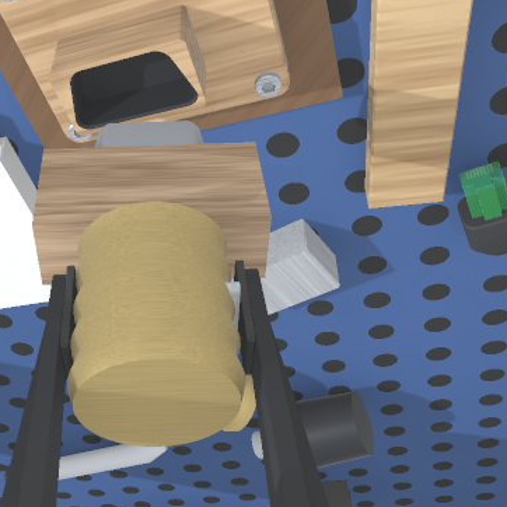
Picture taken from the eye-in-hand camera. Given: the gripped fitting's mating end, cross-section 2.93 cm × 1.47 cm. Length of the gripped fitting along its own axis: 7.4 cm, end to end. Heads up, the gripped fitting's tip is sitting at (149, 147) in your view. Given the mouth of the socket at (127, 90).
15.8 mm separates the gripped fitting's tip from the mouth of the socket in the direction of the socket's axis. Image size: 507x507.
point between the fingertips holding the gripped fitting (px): (155, 280)
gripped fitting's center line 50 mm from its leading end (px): (153, 299)
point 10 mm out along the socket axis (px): (124, 116)
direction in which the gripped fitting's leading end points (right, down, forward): [-0.01, -0.68, 0.73]
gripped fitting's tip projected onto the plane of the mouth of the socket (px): (152, 105)
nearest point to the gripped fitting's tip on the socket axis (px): (122, 132)
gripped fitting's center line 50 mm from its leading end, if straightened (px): (135, 319)

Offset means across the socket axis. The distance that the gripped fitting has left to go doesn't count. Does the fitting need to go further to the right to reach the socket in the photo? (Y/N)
N

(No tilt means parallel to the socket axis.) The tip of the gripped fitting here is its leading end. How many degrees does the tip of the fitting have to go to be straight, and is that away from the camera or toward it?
7°, toward the camera

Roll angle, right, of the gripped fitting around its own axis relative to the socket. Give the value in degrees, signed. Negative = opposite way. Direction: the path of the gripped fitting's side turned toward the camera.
17

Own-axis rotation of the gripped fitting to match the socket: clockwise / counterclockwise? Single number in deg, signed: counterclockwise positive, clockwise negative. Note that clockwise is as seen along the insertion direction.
17

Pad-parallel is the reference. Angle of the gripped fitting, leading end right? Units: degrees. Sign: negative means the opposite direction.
0

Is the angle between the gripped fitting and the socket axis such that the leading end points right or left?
left

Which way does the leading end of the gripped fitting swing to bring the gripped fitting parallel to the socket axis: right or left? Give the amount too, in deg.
right, 3 deg

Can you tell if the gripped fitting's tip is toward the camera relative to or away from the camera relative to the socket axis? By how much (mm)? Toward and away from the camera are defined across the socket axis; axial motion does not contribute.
away, 4 mm

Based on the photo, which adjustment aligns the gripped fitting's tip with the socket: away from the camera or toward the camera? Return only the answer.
toward
